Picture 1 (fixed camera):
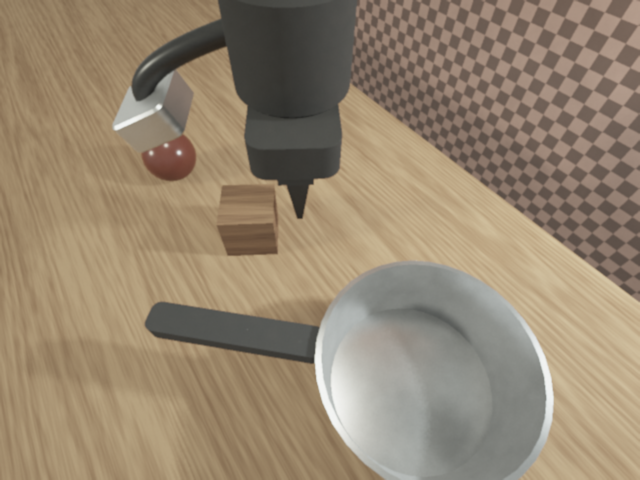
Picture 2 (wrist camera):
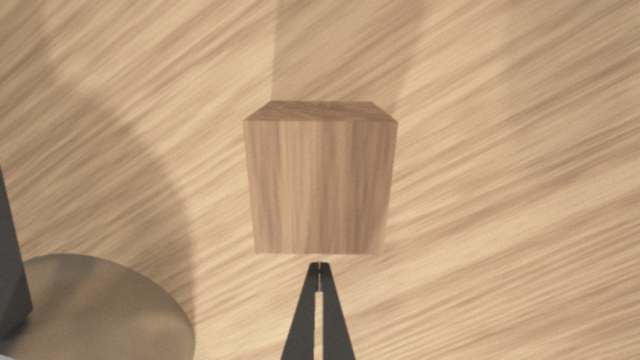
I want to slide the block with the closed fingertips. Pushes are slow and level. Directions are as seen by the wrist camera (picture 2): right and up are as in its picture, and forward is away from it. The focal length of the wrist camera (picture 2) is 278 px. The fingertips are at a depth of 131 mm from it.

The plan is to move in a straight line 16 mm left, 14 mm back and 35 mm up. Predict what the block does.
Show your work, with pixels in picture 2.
The push goes from (319, 265) to (280, 193).
In picture 2, it goes mostly up.
The center of mass is at (320, 168).
The push's line passes left of the center of mass.
Pushing up, left of the center of mass, turns it clockwise.
Answer: It slides, and turns clockwise by about 20° (seen from above).
